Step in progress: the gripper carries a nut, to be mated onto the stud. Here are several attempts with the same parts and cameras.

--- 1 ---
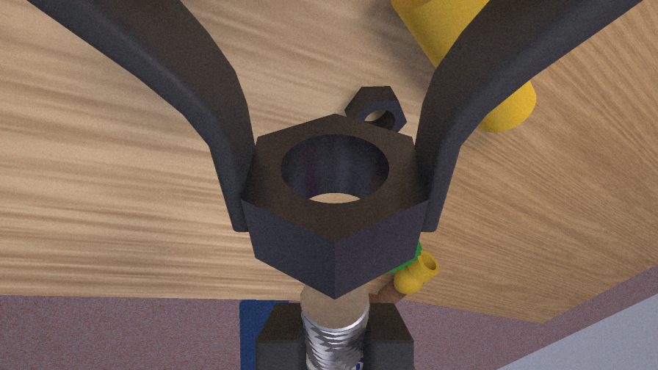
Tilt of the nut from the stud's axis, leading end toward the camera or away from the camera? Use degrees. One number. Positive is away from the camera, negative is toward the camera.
0

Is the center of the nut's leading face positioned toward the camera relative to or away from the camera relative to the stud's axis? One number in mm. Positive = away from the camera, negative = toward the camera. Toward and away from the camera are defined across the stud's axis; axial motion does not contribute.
0.0

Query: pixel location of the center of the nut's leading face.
(334, 224)

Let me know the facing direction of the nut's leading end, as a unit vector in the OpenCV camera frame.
[0.00, 0.73, 0.68]

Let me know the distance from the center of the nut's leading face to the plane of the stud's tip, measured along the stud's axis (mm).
24.5

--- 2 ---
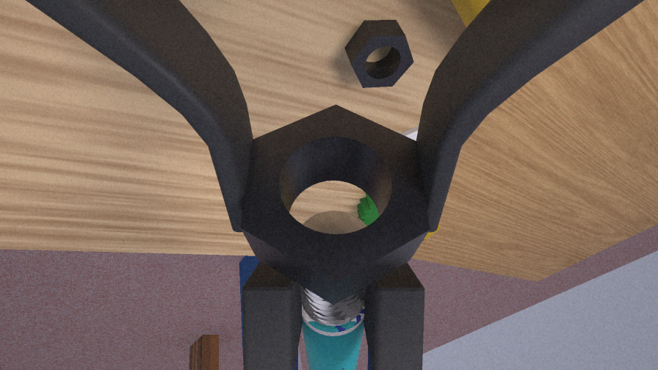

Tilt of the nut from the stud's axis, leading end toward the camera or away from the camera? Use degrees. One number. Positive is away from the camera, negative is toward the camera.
12

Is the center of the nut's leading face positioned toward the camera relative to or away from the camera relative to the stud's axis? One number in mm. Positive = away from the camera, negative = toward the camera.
-0.1

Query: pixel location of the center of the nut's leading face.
(333, 220)

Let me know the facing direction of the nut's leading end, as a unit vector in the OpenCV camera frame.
[-0.02, 0.49, 0.87]

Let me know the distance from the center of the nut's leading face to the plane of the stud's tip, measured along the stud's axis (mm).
7.0

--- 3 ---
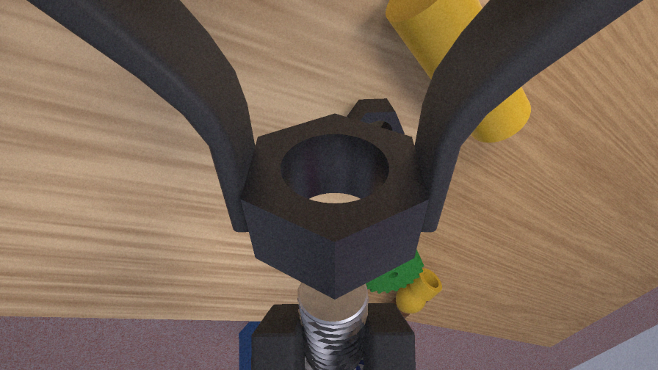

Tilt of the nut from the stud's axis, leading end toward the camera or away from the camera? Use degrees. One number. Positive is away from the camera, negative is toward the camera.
4

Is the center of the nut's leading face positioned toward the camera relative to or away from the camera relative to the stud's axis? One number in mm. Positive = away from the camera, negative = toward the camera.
-1.7

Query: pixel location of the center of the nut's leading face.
(334, 224)

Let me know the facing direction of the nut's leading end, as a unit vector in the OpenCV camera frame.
[0.00, 0.73, 0.68]

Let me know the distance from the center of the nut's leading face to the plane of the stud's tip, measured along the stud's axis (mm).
21.9

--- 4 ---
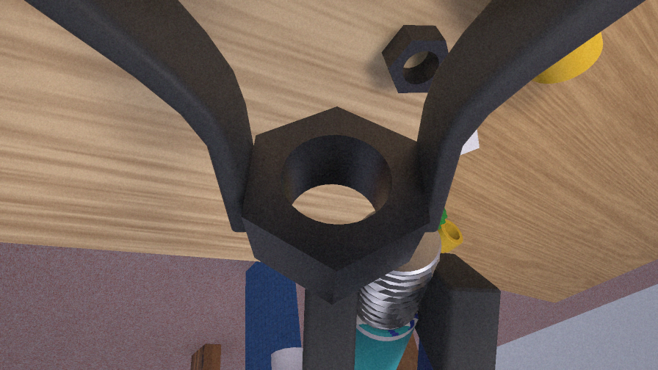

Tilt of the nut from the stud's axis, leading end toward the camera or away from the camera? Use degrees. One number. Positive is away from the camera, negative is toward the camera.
8

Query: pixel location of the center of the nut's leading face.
(332, 221)

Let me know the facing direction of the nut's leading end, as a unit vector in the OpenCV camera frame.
[-0.05, 0.57, 0.82]

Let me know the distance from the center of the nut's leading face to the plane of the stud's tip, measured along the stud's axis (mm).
3.1

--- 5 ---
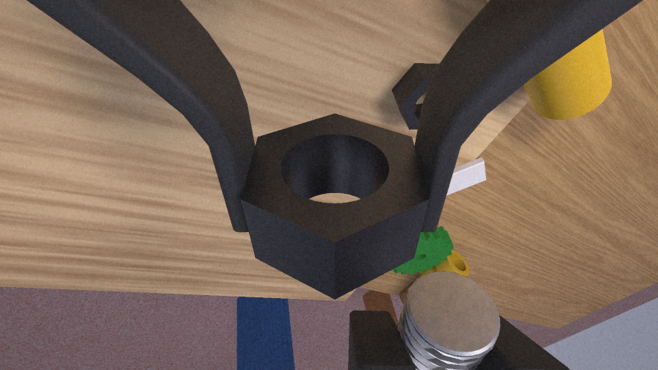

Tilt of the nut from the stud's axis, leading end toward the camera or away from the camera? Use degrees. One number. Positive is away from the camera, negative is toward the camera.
0

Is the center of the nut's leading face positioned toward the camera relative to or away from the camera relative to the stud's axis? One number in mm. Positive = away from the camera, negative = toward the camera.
5.2

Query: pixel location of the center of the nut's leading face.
(334, 224)

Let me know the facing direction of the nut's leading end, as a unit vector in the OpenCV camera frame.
[0.00, 0.73, 0.68]

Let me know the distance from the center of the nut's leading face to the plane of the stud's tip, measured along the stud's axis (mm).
7.4

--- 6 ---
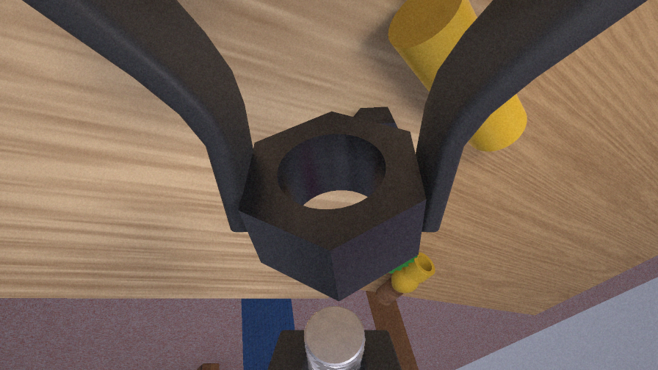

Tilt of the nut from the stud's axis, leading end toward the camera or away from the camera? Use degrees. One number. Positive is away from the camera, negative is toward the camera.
1

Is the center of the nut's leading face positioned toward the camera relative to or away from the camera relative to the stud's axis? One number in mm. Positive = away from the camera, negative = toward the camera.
2.3

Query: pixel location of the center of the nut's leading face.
(338, 223)

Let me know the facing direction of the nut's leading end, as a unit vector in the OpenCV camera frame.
[0.09, 0.69, 0.72]

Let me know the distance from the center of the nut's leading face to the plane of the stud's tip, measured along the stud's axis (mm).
41.1

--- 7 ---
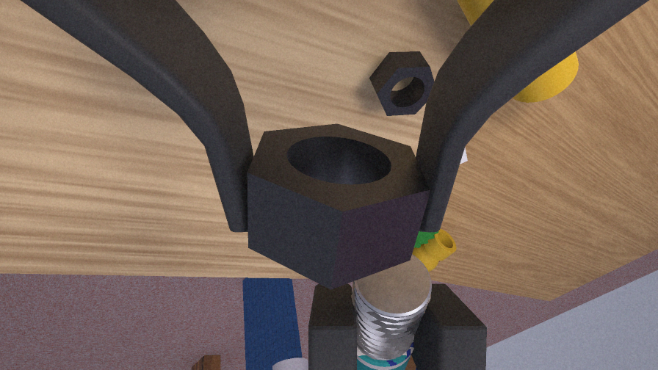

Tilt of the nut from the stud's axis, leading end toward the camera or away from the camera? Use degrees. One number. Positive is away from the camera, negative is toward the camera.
-16

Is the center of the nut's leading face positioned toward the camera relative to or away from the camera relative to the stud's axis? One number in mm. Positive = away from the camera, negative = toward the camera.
0.5

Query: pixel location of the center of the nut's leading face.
(330, 227)

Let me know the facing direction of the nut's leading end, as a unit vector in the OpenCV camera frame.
[-0.11, 0.85, 0.51]

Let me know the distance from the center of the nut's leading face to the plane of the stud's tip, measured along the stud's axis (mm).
13.7

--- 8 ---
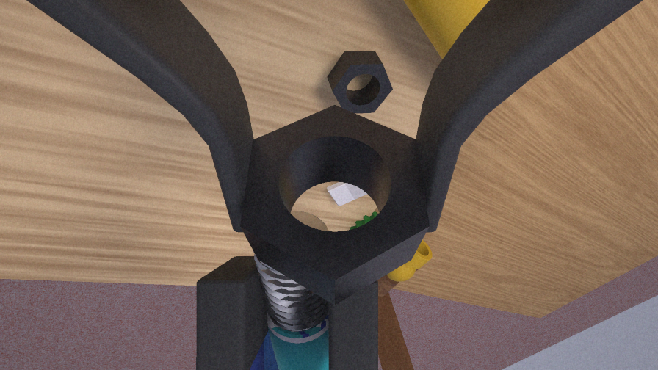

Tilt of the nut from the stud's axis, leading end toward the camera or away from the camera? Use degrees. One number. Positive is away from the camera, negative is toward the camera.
17

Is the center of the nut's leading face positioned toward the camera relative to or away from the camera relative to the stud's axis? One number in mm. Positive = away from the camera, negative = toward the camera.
-3.0

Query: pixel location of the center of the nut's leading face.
(334, 220)

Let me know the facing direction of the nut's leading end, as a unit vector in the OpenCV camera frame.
[0.00, 0.51, 0.86]

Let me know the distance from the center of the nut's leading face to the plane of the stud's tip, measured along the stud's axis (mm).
7.4
